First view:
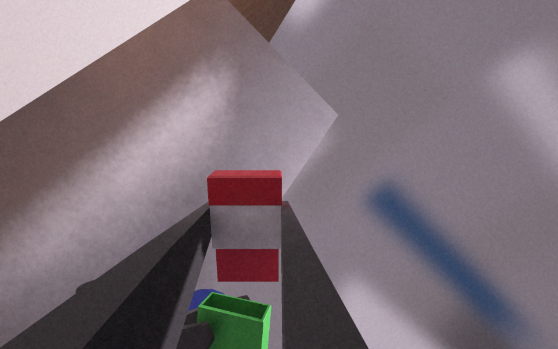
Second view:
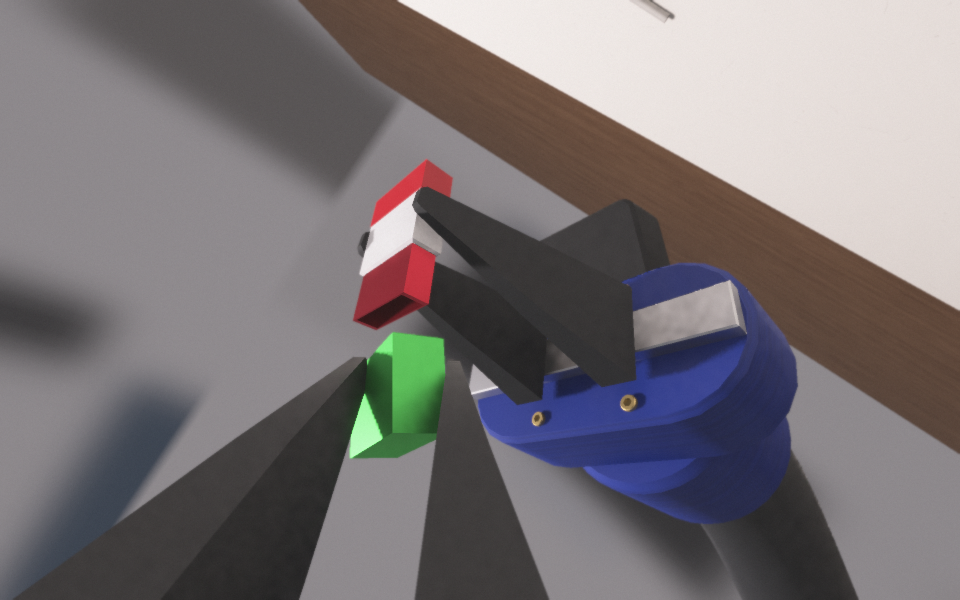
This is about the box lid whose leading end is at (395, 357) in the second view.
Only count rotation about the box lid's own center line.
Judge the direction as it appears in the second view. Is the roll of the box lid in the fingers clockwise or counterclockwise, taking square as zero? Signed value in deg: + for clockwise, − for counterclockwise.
26.9
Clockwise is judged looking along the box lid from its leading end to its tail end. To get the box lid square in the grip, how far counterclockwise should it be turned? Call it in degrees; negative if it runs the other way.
-26.9
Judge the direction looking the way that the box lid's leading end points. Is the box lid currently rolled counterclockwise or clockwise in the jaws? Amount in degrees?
26.9 degrees clockwise
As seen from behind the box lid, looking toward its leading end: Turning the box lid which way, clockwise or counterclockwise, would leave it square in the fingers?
Counterclockwise
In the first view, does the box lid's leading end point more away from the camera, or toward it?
Toward
